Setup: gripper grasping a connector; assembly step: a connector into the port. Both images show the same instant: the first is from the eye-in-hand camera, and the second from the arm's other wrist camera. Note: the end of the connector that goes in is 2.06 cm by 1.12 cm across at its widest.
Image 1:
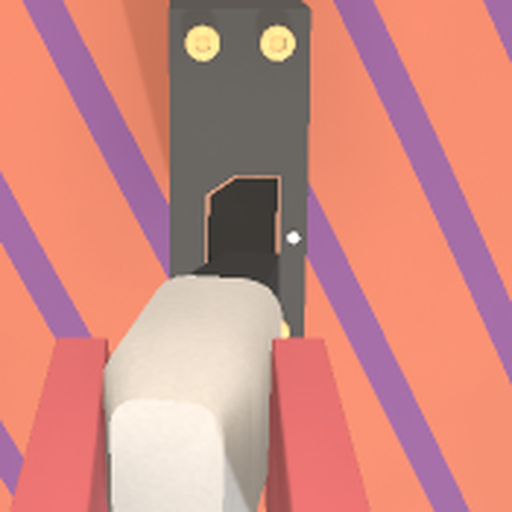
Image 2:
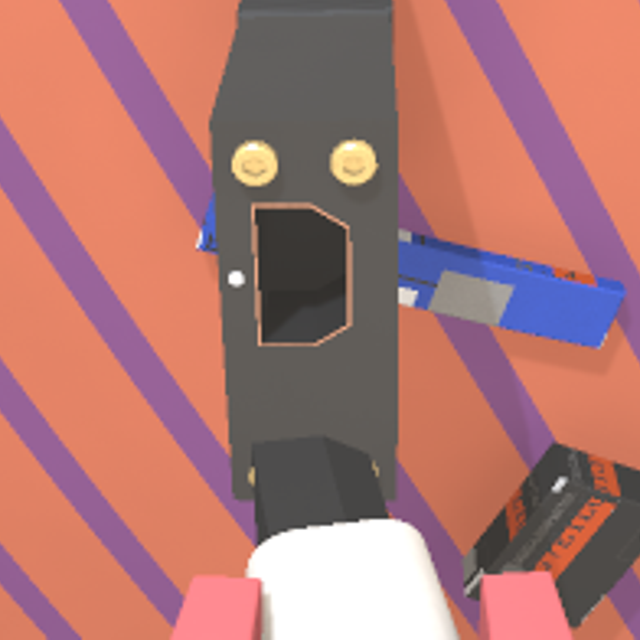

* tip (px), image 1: (235, 326)
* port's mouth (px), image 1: (242, 237)
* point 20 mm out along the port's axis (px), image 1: (248, 276)
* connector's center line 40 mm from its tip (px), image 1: (170, 469)
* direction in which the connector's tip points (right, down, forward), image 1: [0.19, -0.11, 0.97]
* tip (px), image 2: (312, 513)
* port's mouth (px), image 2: (302, 277)
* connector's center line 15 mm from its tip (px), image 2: (337, 616)
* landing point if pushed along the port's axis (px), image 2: (326, 288)
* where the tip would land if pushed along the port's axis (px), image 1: (225, 227)

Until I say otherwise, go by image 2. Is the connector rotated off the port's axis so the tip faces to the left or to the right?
left

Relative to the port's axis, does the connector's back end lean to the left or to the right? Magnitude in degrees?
right, 11°

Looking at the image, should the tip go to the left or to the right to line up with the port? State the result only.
left

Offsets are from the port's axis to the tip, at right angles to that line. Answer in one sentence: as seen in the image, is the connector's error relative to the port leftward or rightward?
Its error is rightward.

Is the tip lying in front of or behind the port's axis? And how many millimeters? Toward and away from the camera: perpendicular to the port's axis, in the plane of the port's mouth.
behind, 1.5 mm

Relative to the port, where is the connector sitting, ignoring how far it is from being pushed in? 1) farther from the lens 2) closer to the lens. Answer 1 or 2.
1
